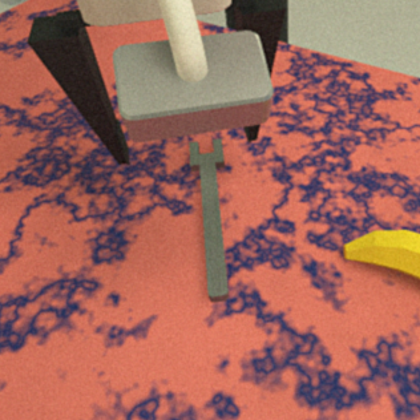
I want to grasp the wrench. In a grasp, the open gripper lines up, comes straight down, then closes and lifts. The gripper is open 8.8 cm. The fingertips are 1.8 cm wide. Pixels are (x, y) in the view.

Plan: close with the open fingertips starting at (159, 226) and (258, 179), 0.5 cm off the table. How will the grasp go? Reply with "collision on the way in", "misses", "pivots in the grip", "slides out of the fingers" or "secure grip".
secure grip
